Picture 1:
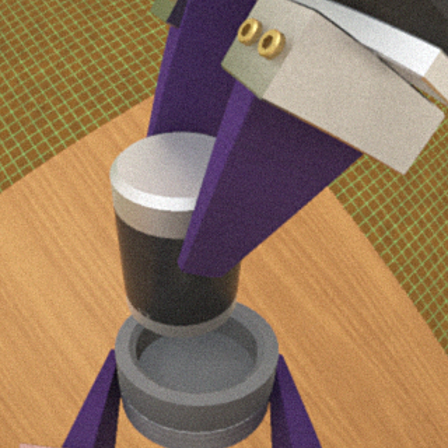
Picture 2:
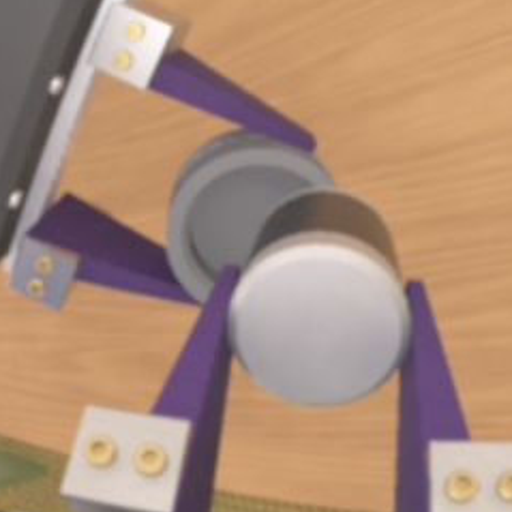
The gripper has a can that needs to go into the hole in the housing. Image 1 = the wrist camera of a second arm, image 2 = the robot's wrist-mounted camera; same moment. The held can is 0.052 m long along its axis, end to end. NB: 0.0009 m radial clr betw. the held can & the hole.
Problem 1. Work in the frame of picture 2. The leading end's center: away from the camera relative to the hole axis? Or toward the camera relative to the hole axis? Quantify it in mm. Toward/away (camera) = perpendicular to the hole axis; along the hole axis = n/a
Away, 6.1 mm

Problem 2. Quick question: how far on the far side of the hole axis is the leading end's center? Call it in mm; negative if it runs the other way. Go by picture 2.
6.1

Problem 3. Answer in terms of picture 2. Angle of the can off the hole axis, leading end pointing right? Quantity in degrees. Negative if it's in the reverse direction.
9

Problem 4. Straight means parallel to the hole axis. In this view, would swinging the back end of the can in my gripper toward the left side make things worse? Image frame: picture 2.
Yes

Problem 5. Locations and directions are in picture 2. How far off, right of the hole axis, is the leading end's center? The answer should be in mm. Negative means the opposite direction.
16.4

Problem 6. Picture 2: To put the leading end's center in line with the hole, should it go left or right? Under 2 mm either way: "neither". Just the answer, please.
Left

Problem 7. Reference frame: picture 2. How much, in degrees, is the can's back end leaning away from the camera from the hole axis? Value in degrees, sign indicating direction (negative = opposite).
-8
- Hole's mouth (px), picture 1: [197, 342]
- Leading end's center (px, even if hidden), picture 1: [181, 297]
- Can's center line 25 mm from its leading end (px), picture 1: [181, 240]
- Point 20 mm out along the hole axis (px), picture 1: [198, 289]
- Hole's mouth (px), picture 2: [259, 238]
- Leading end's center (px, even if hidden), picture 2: [325, 249]
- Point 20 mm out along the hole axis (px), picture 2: [264, 270]
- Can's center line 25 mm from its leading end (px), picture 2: [322, 284]
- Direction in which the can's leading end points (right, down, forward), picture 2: [0.04, -0.13, 0.99]
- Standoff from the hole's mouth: 4.9 mm
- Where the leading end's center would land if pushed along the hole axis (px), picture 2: [322, 242]
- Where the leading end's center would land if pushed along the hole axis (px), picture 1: [181, 308]
